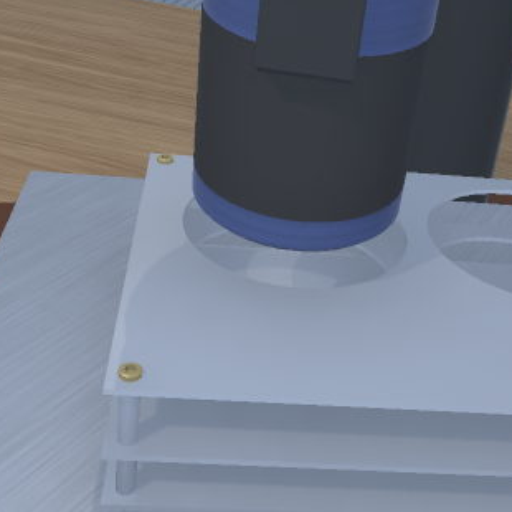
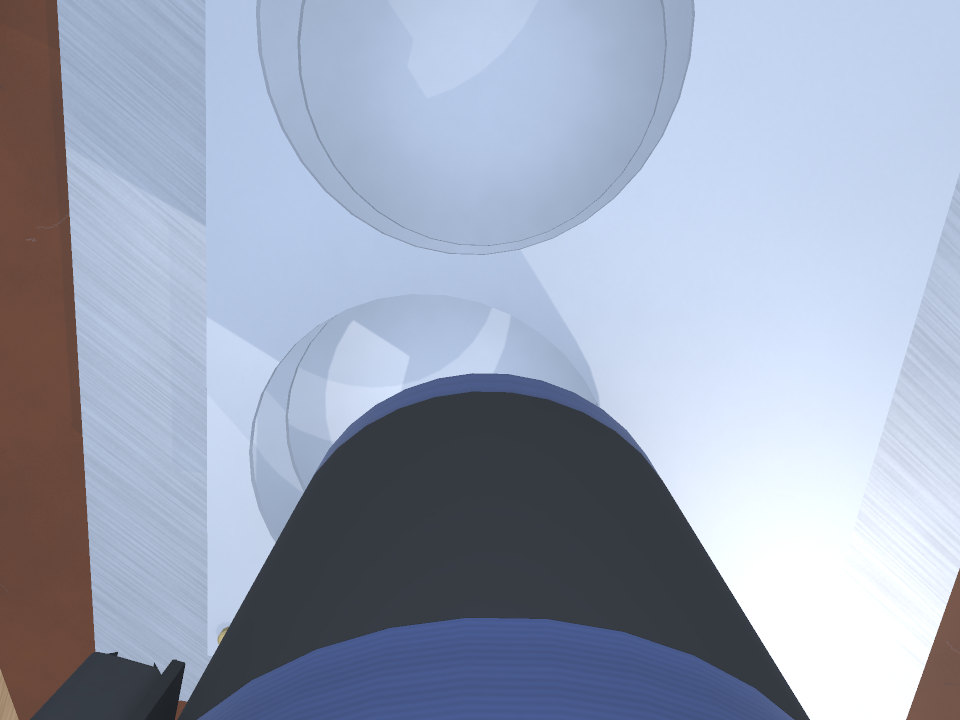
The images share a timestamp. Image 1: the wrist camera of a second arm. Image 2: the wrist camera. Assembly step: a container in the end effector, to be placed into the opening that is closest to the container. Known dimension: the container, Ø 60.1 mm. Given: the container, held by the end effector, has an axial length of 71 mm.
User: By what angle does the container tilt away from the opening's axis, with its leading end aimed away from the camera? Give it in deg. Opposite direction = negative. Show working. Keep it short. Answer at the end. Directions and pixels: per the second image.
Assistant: If it were straight, the container would be seen about 31° from end-on
It's seen about 32° from end-on
Its tail end leans 32 - 31 = 1° away from the camera, so its leading end points towards the camera
Answer: -1
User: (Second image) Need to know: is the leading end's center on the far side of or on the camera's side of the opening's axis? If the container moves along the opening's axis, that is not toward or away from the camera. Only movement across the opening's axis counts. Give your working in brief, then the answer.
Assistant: The second image: leading end at (485, 542), opening at (427, 475)
The first image: leading end at (296, 194), opening at (295, 224)
Let g be the gap along the axis, d the offset away from the second image's camera, and s the offset to the right in the second image
s ≈ 12.4 mm
In the second image it looks 7.5 mm out along the axis: 0.45 g + 0.89 d - 0.1 s = 7.5
In the first image it looks 8.6 mm out along the axis: 0.87 g - 0.01 d - 0.49 s = 8.6
Solving: g = 16.9 mm, d = 1.3 mm
Answer: far side
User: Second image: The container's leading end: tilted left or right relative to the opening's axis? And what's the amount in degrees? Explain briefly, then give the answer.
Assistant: Leading end at (485, 542)
30 mm back along its center line: (488, 681)
If it were straight, that would be at (471, 676)
The difference has a component of 17.7 px right
At about 8.36 px/mm, that's 17.7 / 8.36 = 2.1 mm
Its tail end leans asin(2.1 / 30) = 4° that way, so its leading end points left
Answer: 4° left
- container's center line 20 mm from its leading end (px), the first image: (303, 134)
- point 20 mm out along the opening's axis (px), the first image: (303, 167)
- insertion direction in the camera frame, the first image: [-0.11, 0.90, 0.43]
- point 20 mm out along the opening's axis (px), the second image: (410, 529)
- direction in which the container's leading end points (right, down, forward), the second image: [0.00, -0.27, 0.96]
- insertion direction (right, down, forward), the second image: [0.06, -0.26, 0.96]
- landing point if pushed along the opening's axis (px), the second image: (490, 495)
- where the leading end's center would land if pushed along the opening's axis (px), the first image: (289, 244)
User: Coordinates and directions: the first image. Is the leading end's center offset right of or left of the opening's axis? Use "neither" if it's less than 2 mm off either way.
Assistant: neither
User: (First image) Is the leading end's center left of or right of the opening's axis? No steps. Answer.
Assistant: left
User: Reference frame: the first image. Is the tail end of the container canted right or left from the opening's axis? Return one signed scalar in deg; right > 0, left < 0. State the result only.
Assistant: 0
